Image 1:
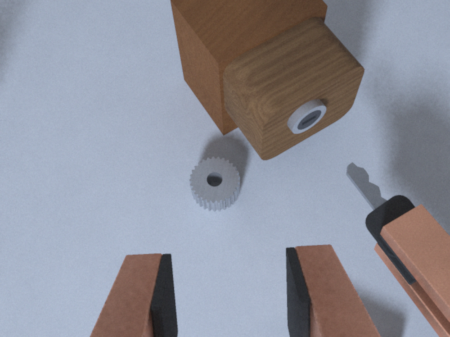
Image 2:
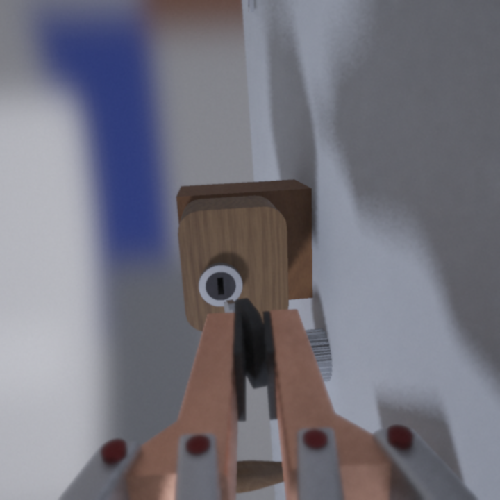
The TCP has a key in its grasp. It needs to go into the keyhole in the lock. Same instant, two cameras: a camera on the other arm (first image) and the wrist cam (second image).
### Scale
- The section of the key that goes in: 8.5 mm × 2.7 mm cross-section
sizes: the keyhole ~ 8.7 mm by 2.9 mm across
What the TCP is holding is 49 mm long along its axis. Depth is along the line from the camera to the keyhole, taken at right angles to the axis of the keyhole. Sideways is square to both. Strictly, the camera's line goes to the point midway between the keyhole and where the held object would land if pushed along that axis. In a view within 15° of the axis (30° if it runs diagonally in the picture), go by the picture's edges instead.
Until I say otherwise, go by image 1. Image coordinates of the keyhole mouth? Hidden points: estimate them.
[309, 119]
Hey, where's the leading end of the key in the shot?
[349, 164]
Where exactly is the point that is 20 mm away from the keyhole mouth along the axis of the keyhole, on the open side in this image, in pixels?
[333, 150]
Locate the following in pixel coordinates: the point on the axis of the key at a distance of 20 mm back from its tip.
[375, 197]
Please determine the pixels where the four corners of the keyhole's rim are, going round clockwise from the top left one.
[302, 122], [316, 114], [316, 117], [301, 125]
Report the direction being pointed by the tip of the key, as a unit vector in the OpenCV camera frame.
[-0.57, -0.80, 0.21]
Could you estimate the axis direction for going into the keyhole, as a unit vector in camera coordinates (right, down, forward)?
[-0.53, -0.77, 0.37]
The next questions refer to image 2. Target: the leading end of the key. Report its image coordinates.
[227, 304]
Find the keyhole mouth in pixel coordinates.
[220, 286]
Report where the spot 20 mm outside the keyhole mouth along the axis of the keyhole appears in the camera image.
[222, 302]
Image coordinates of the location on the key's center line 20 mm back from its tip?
[238, 322]
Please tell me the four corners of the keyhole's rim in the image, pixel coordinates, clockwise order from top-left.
[216, 277], [223, 277], [224, 294], [218, 295]
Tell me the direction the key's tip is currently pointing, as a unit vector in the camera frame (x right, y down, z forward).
[-0.25, -0.20, 0.95]
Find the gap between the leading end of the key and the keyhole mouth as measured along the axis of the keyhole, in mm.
29.8 mm
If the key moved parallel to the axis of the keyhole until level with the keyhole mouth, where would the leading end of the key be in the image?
[224, 280]
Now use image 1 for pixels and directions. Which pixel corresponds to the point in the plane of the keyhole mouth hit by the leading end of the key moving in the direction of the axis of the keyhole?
[313, 118]
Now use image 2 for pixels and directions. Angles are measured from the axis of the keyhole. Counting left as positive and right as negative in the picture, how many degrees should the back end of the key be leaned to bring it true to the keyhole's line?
9°
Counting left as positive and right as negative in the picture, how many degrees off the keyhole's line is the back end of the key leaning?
-9°
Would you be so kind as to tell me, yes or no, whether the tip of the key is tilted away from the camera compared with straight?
Yes
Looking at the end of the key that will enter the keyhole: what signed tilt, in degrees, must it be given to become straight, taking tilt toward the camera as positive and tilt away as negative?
3°
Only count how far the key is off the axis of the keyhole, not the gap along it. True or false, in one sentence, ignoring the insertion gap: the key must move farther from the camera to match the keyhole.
True, it must move farther from the camera.
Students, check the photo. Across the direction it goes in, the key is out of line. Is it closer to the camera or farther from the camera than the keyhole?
Closer
